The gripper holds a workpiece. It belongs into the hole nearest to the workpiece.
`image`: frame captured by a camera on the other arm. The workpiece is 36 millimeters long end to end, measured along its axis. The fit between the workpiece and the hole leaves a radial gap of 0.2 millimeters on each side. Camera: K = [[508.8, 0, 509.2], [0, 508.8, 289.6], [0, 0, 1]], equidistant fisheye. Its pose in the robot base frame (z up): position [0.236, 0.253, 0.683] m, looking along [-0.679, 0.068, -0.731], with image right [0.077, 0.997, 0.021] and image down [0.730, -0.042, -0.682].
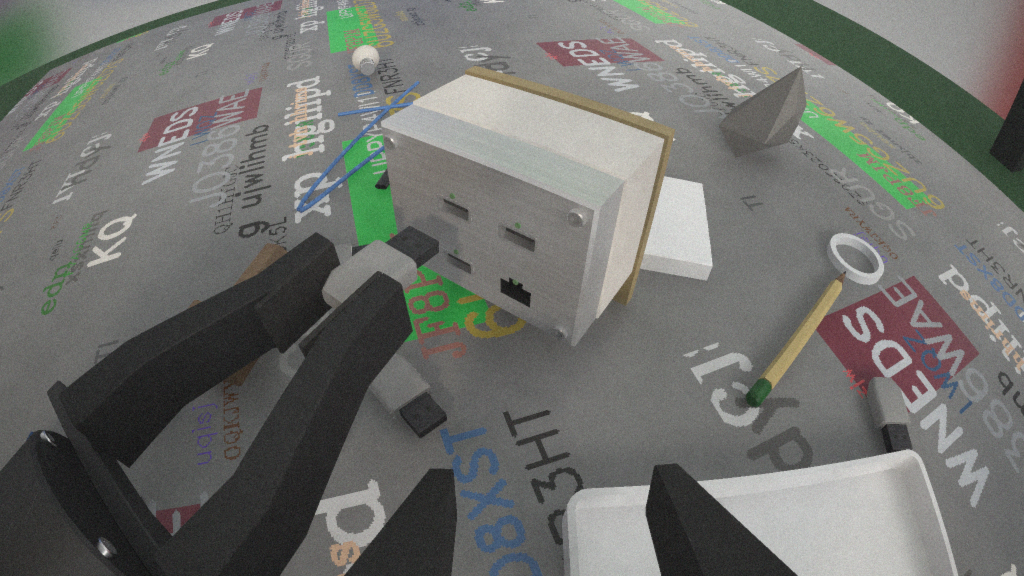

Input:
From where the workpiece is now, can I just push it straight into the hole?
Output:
Not yet. Swing the workpiece's tail end 3° toward the bottom of the picture and 3° to the far side, pivoting on its tip. Shift the workpiece 2 mm toward the top of the picture and 3 mm to the far side. Then guide it straight in.

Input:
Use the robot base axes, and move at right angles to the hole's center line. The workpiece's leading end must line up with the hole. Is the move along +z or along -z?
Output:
-z

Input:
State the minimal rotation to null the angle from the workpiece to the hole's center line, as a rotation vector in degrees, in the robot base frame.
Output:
[2, 3, 0]
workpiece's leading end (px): x=424, y=238
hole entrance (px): x=453, y=208
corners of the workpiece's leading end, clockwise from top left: x=409, y=224, x=439, y=240, x=439, y=252, x=410, y=236
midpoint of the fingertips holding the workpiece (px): x=363, y=281
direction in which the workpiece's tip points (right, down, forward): [0.57, -0.54, 0.61]
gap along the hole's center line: 17 mm
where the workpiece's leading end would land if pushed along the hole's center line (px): x=460, y=209
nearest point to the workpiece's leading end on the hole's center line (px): x=417, y=237
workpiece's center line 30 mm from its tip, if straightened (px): x=352, y=298
